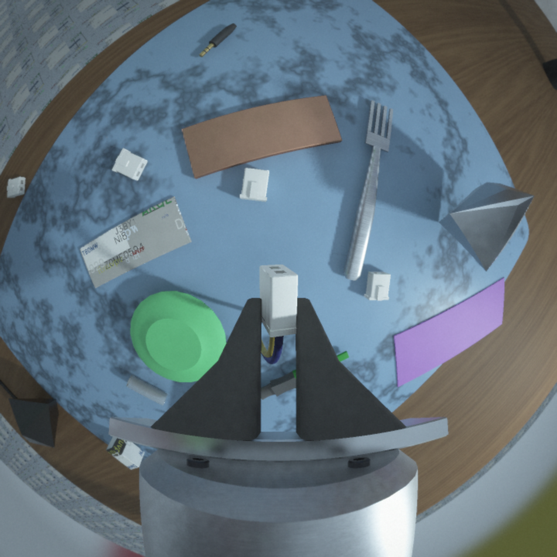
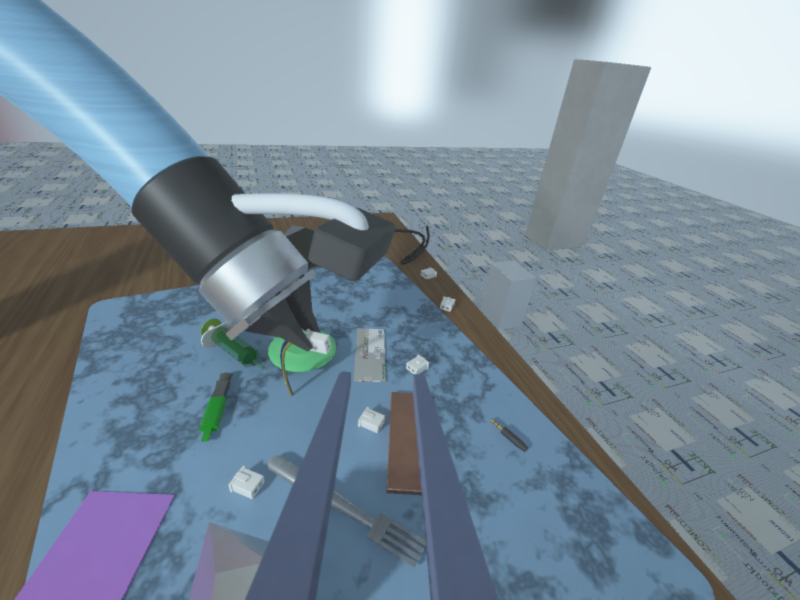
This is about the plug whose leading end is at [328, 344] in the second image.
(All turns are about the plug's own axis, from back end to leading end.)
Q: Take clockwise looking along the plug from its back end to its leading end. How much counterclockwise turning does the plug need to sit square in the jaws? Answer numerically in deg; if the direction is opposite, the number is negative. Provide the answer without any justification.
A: 17
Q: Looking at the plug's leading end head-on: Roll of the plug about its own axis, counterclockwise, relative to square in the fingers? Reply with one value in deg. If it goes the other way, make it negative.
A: 17
